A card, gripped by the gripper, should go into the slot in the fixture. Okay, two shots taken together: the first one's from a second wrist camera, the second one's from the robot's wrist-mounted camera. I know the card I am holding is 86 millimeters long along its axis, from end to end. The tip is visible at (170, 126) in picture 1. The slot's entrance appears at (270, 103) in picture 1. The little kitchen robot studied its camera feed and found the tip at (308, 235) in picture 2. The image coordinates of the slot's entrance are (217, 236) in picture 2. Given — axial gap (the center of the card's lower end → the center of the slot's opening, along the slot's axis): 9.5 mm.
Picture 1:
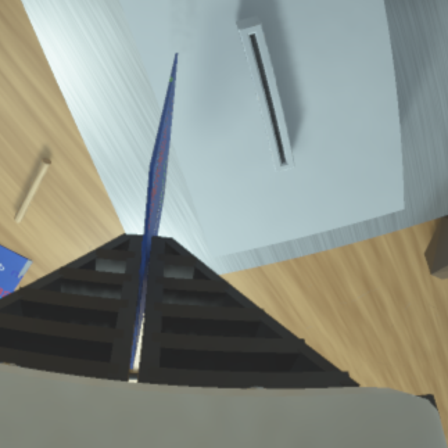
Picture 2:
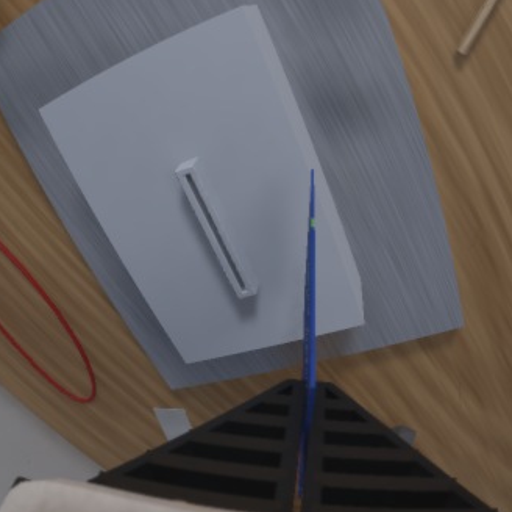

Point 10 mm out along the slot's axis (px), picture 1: (274, 116)
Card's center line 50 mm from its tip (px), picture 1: (157, 197)
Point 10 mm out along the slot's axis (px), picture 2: (211, 249)
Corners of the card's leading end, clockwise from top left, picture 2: (310, 172), (313, 172), (306, 289), (304, 288)
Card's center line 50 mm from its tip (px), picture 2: (307, 340)
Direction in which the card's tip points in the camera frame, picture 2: [0.07, -0.63, 0.77]
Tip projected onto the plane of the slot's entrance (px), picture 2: (309, 223)
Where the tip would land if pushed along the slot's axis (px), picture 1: (171, 114)
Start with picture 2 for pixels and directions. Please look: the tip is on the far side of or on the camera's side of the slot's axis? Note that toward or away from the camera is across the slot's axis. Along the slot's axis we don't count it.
Camera's side
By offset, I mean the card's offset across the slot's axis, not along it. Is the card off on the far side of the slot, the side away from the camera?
No
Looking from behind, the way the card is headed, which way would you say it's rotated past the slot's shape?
Clockwise.
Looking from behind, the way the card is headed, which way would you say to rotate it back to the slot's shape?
Counterclockwise.
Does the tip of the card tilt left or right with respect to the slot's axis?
Left
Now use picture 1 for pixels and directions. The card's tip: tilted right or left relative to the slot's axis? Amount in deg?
Right, 1°
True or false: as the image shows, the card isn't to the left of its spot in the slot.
False
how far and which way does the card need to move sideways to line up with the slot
37.1 mm right
